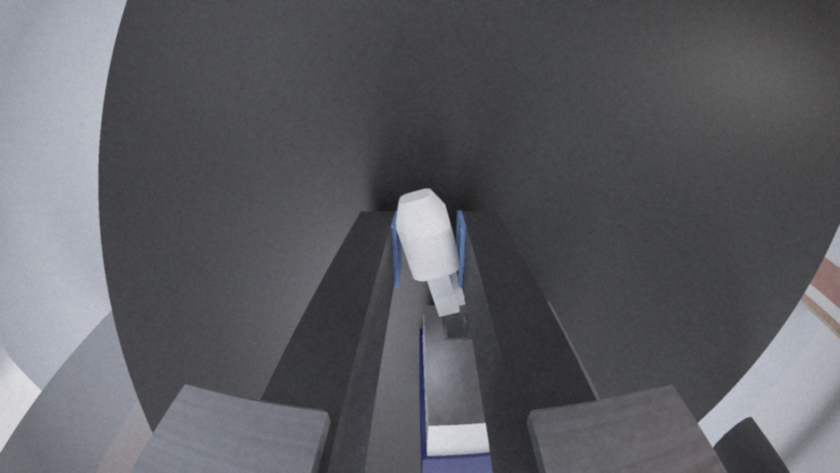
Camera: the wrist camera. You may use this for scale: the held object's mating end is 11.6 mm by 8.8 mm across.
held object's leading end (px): (448, 304)
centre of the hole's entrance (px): (456, 326)
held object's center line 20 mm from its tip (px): (432, 252)
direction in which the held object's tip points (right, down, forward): [0.27, 0.89, 0.37]
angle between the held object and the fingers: 89 degrees
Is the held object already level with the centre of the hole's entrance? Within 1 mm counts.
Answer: no
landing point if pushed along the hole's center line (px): (447, 323)
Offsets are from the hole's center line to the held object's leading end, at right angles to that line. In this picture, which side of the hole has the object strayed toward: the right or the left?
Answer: It has strayed toward the left.
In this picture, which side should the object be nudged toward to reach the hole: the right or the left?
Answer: It should be nudged toward the right.
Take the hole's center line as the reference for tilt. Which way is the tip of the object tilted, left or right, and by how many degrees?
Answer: Right, 17 degrees
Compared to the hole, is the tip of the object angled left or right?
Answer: Right.
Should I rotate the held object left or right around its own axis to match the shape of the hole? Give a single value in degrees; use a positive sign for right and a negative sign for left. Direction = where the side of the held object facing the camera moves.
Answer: 2
